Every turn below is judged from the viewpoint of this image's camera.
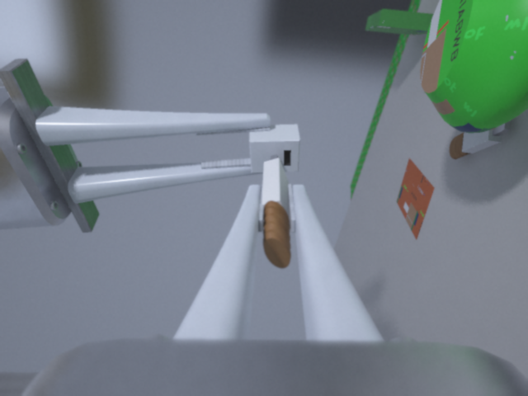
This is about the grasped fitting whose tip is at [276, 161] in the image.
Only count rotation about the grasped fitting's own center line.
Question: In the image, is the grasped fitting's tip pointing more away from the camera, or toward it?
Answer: away
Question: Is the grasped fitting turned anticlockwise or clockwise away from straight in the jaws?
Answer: anticlockwise
